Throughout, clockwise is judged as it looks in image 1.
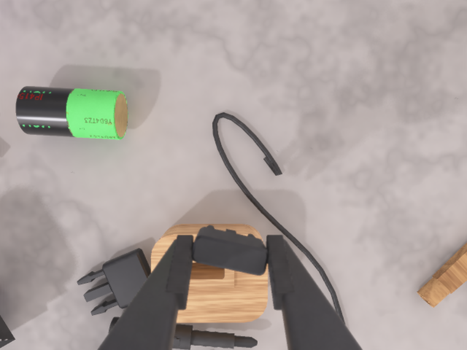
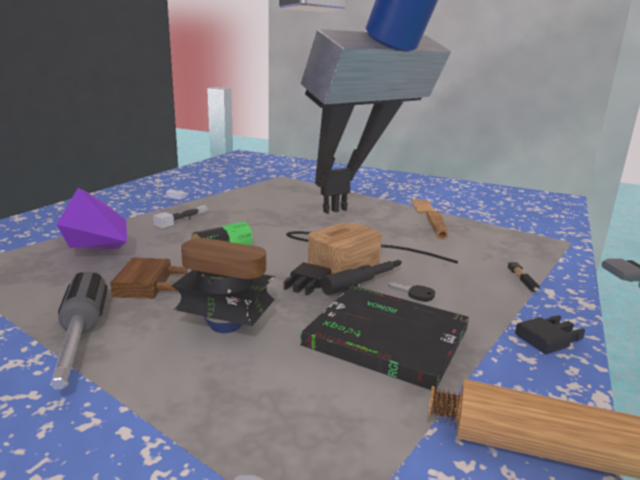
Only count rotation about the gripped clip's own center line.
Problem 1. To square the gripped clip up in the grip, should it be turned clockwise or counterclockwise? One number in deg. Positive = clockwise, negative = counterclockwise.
-12

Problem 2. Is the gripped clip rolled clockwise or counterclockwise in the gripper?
clockwise
